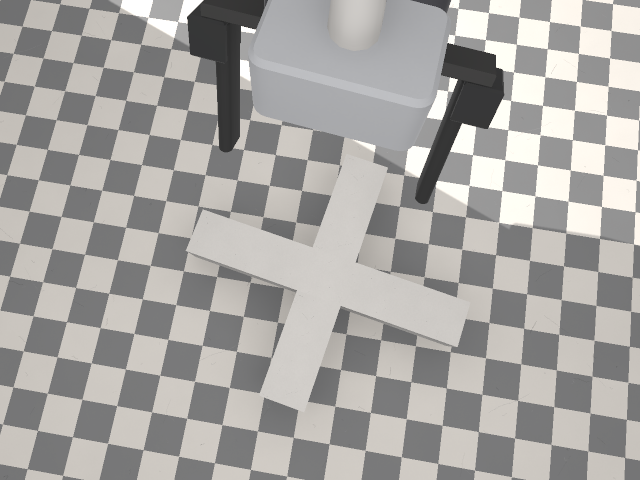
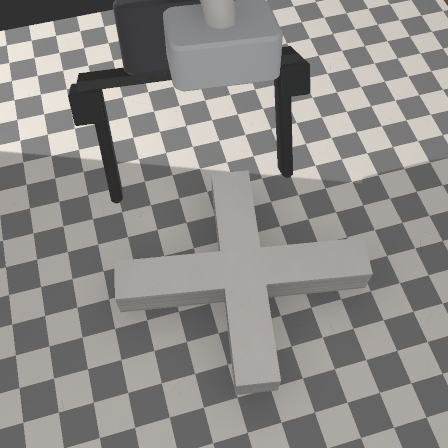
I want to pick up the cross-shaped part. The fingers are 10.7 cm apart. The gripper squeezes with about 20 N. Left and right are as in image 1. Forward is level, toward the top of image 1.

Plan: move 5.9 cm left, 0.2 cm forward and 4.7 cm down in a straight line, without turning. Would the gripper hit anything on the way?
Yes
